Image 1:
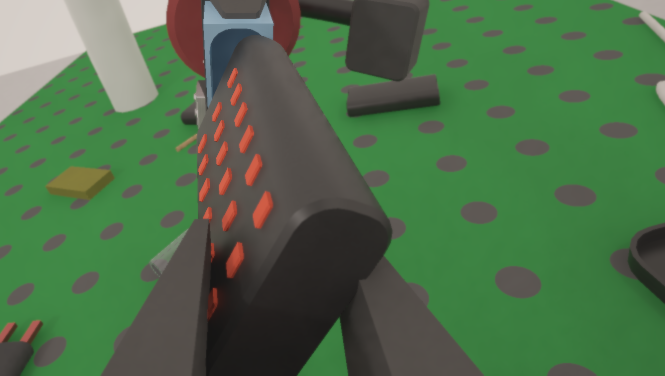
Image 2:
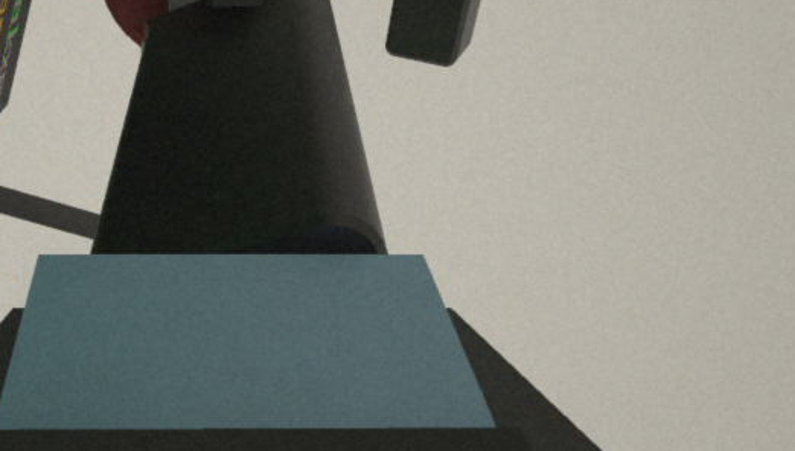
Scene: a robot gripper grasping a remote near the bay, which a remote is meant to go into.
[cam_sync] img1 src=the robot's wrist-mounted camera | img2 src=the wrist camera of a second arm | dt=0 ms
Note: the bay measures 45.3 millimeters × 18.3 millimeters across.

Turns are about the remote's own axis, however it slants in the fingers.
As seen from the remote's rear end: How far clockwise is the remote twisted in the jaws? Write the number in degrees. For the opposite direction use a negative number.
24
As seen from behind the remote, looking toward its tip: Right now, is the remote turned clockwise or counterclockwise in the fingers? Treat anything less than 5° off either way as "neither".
Clockwise
